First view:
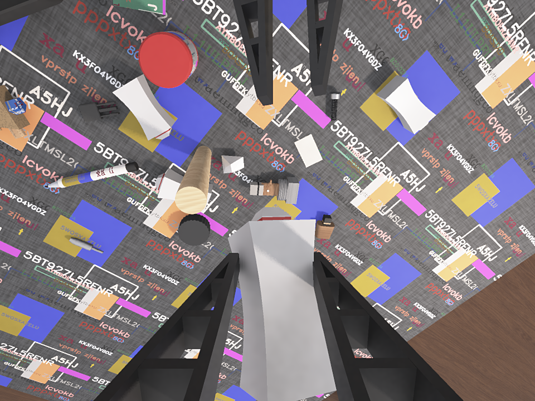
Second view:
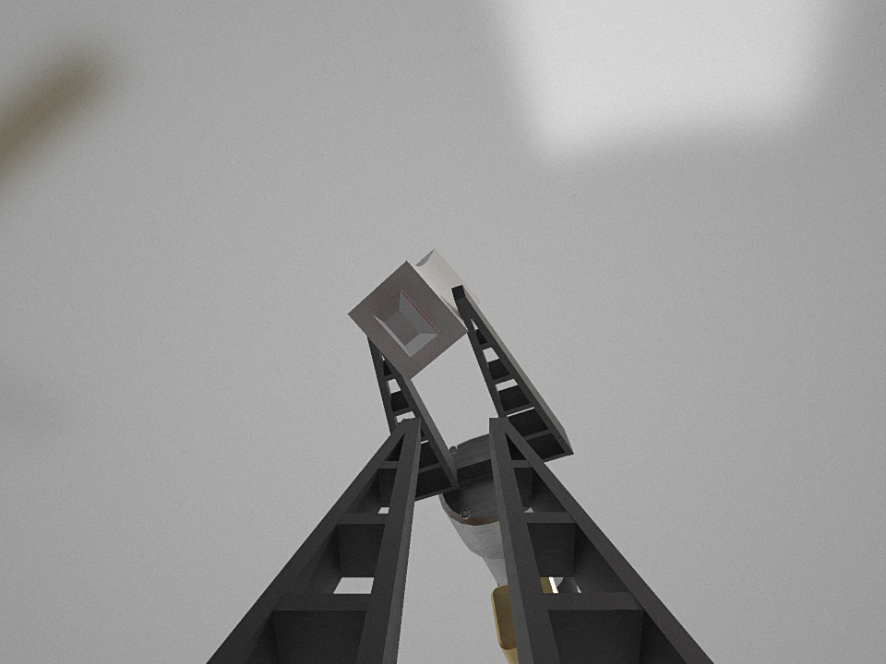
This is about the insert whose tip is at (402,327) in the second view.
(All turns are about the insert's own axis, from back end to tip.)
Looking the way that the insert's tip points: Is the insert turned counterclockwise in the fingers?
no

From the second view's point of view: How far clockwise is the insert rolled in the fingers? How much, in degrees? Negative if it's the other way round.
-22

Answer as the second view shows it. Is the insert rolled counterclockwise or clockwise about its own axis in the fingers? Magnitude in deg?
counterclockwise, 22°
